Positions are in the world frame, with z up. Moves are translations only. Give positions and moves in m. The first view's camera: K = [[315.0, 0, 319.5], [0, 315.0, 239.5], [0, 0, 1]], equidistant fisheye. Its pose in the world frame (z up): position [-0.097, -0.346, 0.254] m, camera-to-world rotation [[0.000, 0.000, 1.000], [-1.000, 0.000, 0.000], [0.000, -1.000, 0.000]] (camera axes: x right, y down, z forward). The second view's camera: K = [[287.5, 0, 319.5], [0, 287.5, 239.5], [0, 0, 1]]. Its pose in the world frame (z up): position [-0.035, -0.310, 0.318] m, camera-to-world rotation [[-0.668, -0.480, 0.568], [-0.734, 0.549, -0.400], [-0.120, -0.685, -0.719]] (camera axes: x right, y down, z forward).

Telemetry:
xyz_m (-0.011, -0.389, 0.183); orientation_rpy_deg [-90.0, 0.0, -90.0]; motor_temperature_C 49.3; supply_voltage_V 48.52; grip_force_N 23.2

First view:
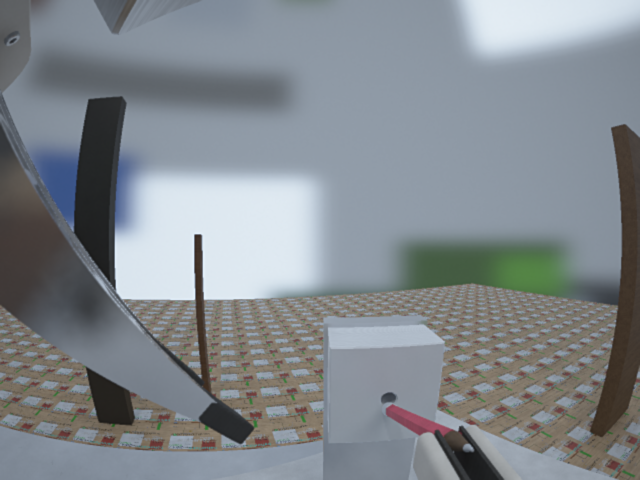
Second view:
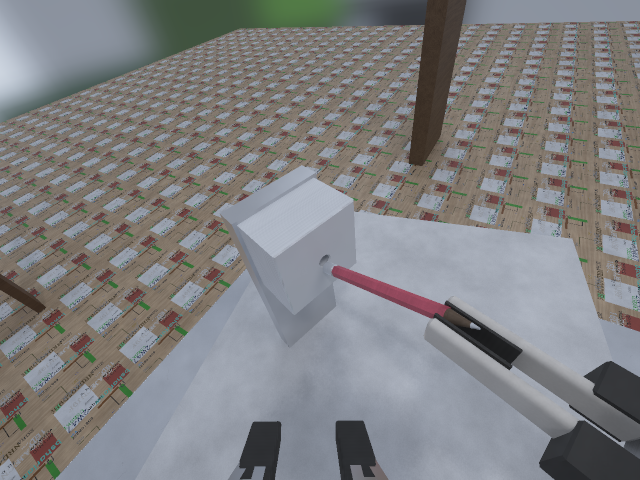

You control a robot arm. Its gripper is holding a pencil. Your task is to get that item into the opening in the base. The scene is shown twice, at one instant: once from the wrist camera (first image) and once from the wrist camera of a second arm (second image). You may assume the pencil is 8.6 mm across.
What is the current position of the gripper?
(-0.011, -0.389, 0.183)
